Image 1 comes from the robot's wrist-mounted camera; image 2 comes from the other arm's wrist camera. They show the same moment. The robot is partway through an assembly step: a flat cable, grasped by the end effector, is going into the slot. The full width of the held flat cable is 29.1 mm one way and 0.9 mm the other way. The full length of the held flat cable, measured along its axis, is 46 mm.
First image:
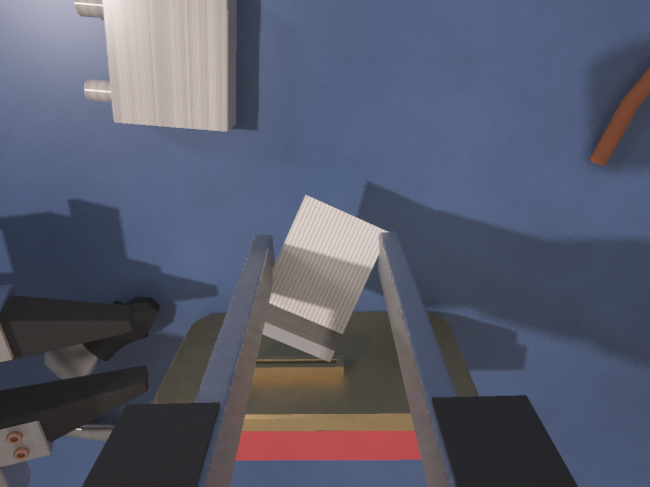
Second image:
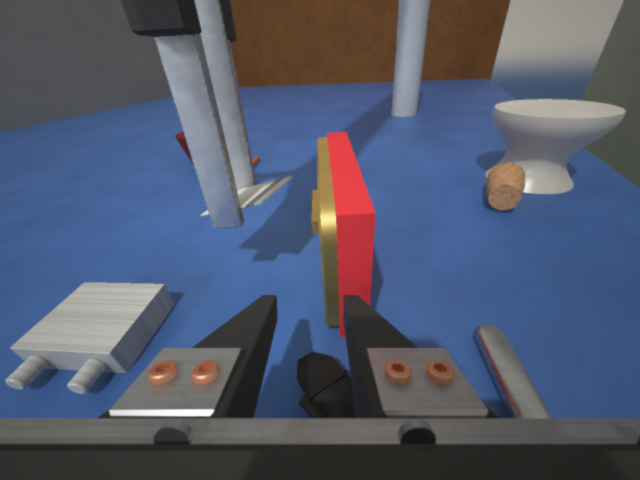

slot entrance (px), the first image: (295, 361)
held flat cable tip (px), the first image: (288, 344)
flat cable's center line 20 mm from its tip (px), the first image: (314, 288)
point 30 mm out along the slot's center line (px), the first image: (291, 288)
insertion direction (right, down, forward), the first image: [0.02, 0.92, 0.39]
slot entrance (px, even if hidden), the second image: (312, 209)
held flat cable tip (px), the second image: (277, 188)
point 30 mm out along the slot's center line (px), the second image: (255, 213)
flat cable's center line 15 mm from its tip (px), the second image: (255, 193)
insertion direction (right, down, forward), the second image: [1.00, -0.05, -0.03]
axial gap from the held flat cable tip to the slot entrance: 16.4 mm
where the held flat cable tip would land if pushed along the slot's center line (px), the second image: (310, 186)
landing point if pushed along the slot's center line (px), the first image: (291, 385)

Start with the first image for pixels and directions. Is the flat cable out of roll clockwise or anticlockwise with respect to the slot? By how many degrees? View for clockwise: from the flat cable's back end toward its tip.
1° anticlockwise

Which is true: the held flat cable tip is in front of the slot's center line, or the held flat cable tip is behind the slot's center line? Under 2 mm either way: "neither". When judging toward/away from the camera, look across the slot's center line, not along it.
in front

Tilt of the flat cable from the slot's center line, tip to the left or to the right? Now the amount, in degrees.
27° left

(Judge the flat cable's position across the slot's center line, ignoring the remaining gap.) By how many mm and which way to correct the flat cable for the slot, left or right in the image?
1.9 mm right

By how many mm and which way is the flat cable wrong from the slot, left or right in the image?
1.9 mm left

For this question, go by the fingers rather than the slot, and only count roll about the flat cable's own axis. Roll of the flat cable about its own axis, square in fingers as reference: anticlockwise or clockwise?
anticlockwise

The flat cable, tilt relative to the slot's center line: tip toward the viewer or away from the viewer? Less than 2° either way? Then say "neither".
toward

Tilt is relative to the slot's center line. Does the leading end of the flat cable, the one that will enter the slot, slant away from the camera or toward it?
toward
